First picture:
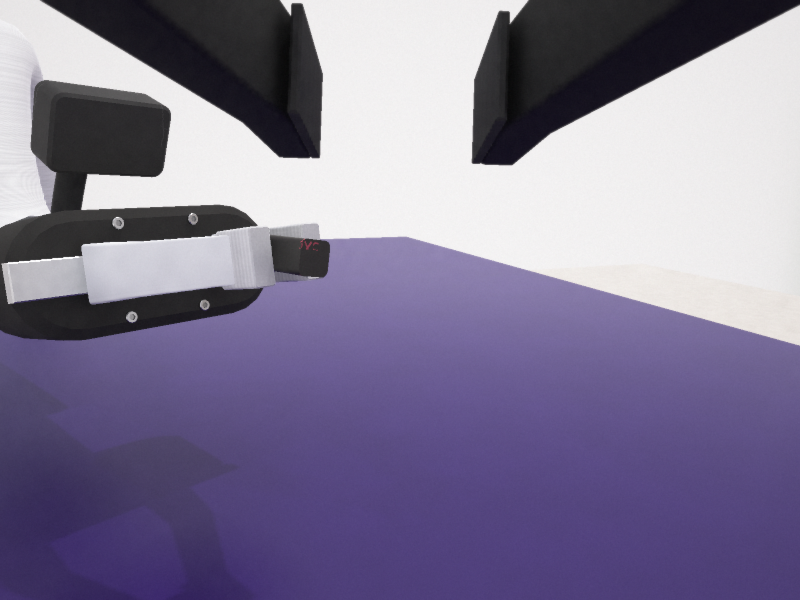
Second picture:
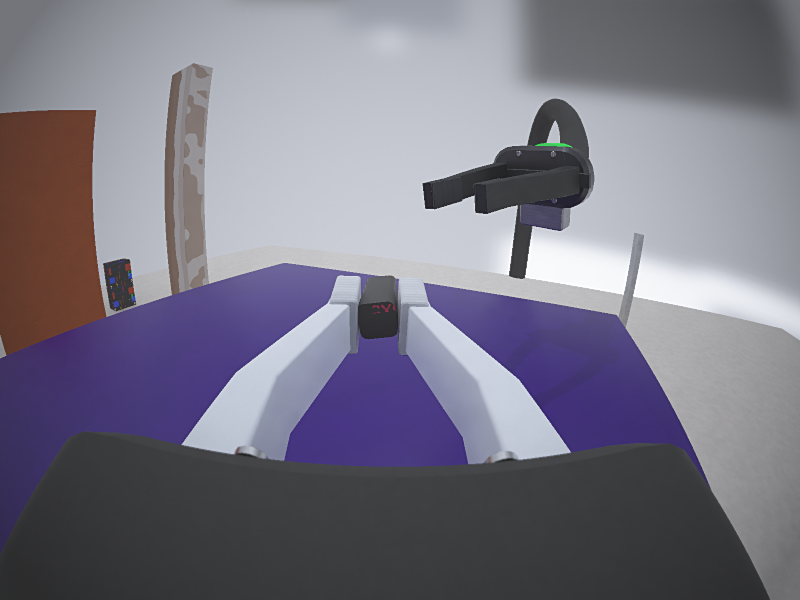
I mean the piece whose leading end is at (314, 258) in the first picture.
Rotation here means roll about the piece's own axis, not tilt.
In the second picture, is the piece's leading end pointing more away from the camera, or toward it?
Away

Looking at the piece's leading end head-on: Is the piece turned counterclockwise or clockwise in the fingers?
Clockwise
